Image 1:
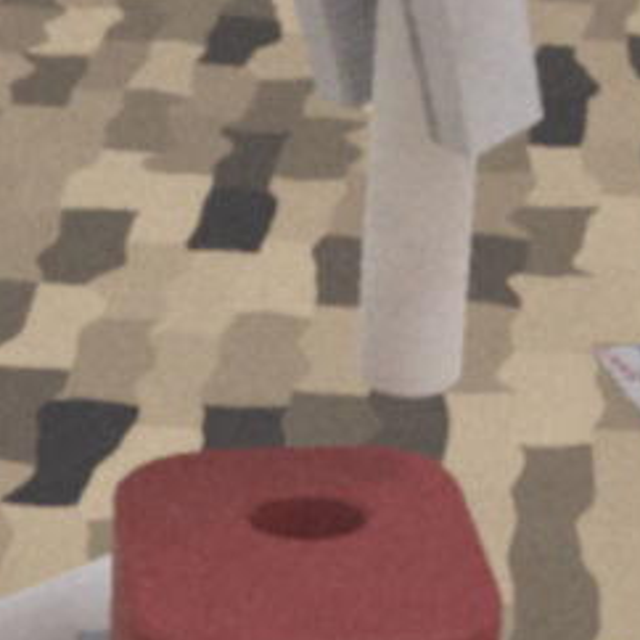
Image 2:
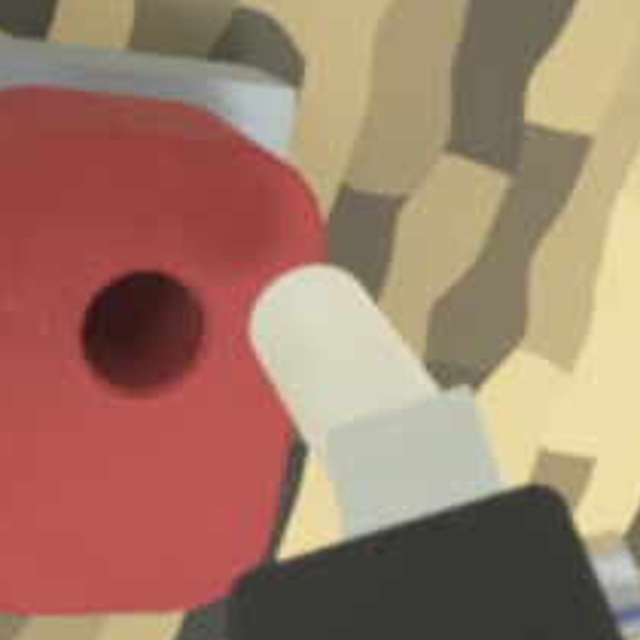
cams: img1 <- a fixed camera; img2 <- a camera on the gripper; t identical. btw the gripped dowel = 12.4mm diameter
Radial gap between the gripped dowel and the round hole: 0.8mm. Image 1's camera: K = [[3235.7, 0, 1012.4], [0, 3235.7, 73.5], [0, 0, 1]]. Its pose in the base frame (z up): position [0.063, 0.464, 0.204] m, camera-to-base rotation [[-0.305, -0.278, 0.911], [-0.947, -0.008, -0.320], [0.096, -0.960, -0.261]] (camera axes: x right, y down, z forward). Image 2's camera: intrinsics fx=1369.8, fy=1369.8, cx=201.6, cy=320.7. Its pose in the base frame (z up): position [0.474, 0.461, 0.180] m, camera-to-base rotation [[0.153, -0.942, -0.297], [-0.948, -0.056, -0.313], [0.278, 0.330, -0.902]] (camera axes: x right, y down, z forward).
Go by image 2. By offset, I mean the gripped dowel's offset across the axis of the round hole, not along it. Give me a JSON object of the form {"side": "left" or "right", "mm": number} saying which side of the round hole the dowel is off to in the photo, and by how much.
{"side": "right", "mm": 13.3}
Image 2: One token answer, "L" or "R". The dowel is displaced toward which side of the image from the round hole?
R
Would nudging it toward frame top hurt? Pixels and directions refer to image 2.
Yes
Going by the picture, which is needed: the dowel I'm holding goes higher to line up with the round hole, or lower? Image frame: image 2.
lower
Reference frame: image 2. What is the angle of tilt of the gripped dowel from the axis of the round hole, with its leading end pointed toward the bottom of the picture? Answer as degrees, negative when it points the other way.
-9
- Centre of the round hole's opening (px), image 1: [307, 513]
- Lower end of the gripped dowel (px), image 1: [408, 370]
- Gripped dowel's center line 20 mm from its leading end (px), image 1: [418, 224]
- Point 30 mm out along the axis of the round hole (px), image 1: [317, 277]
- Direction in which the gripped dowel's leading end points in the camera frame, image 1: [-0.13, 0.91, 0.40]
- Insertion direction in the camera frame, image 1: [-0.10, 0.96, 0.26]
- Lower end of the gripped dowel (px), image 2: [309, 321]
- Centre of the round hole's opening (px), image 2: [145, 333]
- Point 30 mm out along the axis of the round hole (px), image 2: [225, 447]
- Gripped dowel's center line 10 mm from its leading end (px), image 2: [342, 371]
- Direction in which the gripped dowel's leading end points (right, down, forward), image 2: [-0.24, -0.47, 0.85]
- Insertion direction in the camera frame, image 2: [-0.28, -0.33, 0.90]
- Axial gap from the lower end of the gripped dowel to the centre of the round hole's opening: 15.2 mm
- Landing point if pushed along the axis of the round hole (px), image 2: [261, 276]
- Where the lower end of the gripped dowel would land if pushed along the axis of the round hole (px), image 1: [402, 485]
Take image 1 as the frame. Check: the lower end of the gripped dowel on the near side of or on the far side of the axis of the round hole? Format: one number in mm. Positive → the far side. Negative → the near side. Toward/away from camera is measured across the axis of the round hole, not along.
+9.0
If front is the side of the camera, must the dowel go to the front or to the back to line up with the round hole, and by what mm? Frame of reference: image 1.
To the front, 9.0 mm.
